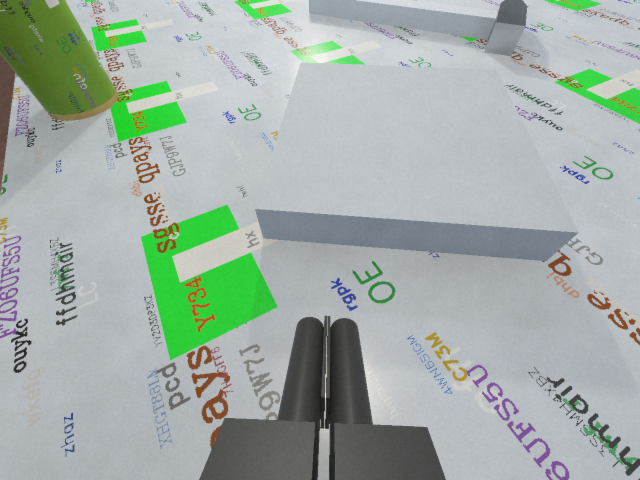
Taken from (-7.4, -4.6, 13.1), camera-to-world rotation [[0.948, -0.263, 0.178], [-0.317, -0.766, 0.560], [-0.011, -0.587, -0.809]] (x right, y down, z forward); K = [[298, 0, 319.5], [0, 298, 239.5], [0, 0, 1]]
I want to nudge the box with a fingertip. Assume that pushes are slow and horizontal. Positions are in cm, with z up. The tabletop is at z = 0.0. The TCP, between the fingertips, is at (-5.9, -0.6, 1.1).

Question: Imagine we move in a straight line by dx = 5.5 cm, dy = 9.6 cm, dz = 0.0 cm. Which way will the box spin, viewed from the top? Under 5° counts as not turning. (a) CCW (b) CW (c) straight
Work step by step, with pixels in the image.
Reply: The push goes from (327, 327) to (359, 156).
In the image, it goes mostly up.
The center of mass is at (397, 140).
The push's line passes left of the center of mass.
Pushing up, left of the center of mass, turns it clockwise.
Answer: b
